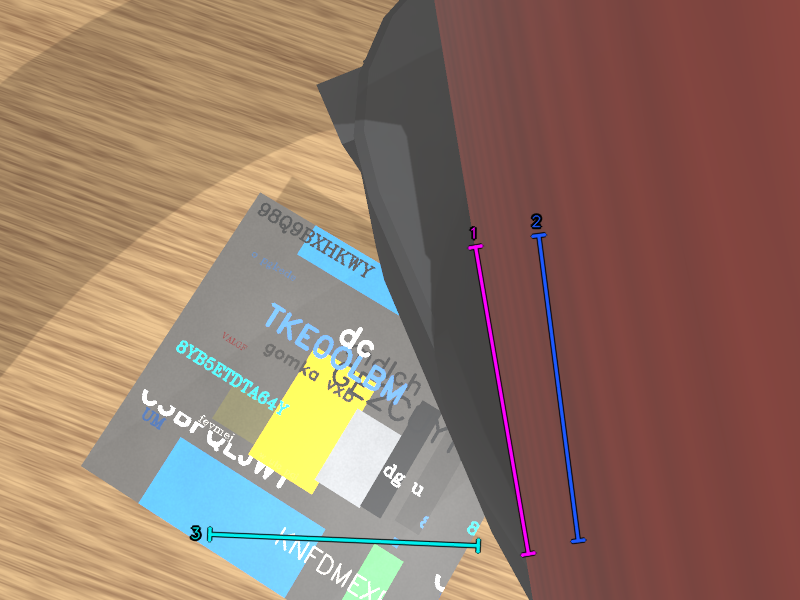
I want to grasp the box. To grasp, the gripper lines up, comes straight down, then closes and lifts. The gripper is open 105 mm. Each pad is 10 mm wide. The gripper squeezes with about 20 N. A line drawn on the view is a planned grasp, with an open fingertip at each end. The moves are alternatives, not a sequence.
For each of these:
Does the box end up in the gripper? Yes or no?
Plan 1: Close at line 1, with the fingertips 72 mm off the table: No
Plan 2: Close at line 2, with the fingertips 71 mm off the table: No
